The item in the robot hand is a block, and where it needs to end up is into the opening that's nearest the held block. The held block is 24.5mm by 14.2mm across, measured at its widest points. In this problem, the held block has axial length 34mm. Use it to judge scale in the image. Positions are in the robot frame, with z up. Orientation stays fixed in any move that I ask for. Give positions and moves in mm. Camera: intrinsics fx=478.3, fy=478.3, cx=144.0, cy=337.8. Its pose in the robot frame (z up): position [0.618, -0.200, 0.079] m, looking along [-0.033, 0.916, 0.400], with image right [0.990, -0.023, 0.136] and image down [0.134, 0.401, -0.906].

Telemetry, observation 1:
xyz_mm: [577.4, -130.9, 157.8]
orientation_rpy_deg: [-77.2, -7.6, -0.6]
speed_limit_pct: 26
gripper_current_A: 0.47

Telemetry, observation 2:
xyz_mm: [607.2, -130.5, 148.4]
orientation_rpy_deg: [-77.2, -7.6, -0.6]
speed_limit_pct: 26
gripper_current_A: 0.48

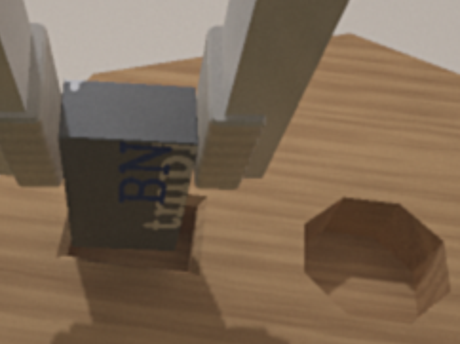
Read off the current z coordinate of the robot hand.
148.4
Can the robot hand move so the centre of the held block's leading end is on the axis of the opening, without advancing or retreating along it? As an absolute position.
[609.6, -130.5, 149.1]
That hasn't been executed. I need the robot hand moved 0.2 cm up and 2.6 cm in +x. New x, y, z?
[633.2, -130.5, 150.4]
